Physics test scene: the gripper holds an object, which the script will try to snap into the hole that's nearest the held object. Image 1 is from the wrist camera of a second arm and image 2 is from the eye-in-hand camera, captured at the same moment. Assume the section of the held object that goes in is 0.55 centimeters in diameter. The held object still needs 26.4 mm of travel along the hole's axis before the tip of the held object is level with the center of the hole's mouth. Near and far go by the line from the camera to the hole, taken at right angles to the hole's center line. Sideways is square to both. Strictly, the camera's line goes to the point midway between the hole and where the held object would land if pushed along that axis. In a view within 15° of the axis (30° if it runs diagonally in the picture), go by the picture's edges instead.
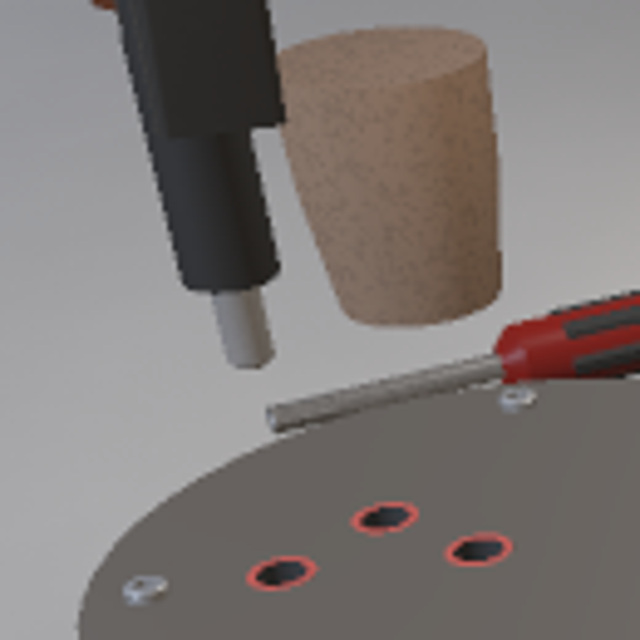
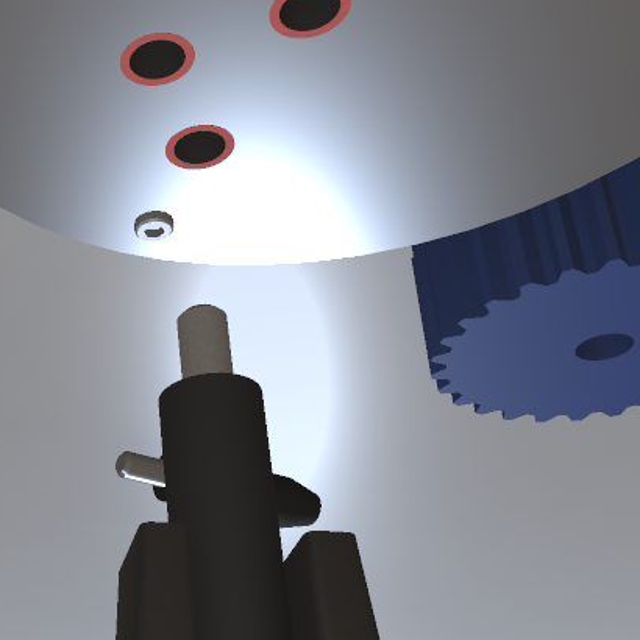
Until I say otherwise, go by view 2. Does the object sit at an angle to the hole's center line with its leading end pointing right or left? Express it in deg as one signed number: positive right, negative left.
-1
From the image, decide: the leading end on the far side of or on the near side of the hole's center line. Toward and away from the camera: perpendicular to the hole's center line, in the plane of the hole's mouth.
Near side
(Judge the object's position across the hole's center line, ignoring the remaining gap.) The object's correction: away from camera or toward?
Away from the camera.
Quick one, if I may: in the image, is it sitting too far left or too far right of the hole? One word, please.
left
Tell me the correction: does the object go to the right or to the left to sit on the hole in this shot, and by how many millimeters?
To the right, 1.3 millimeters
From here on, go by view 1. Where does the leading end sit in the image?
(252,363)
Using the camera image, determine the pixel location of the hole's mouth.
(281,573)
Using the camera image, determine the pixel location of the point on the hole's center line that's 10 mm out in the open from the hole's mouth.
(263,500)
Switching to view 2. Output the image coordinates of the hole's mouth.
(199,147)
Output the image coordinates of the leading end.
(201,313)
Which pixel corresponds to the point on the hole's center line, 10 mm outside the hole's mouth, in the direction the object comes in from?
(204,212)
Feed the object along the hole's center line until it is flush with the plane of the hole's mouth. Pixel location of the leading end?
(187,132)
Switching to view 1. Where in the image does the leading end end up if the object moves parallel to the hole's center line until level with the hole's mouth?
(300,561)
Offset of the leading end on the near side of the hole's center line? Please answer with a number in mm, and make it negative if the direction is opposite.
-2.3
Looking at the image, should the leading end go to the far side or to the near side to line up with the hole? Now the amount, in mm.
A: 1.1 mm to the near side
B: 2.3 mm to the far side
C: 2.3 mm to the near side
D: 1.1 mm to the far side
C
